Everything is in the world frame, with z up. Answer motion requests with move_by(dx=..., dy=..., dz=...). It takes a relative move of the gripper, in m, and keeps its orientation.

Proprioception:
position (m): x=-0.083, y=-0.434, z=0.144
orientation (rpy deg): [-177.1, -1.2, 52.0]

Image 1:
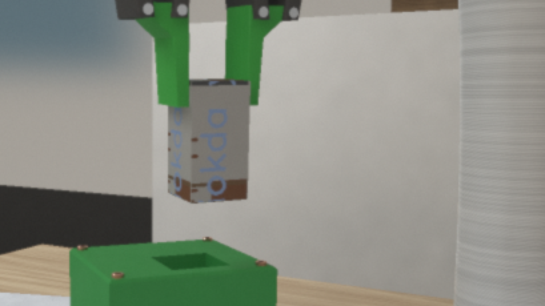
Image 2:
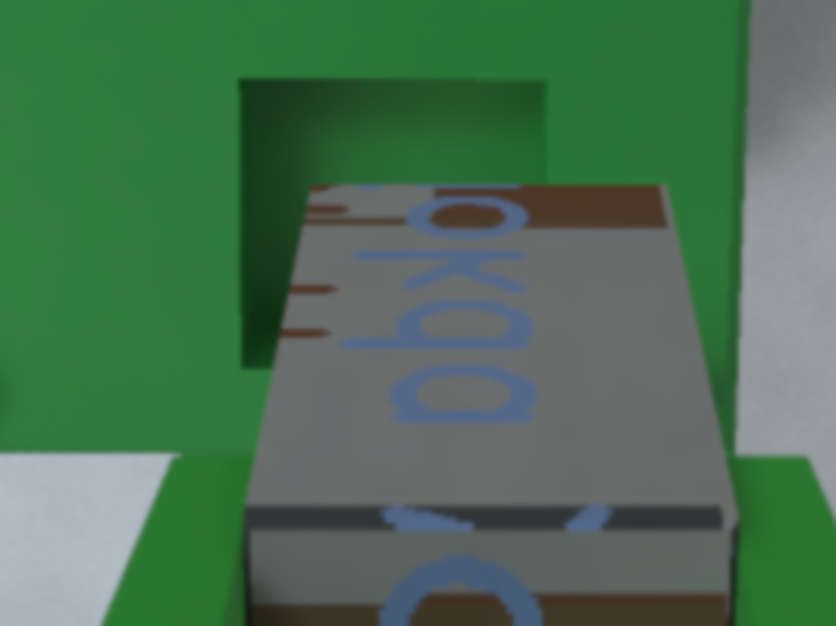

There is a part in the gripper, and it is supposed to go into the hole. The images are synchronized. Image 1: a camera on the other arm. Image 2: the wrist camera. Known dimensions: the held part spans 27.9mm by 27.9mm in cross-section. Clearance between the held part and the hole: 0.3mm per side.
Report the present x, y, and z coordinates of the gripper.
x=-0.083, y=-0.434, z=0.144
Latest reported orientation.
[-177.1, -1.2, 52.0]
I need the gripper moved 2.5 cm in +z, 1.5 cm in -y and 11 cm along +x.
move_by(dx=0.110, dy=-0.015, dz=0.025)
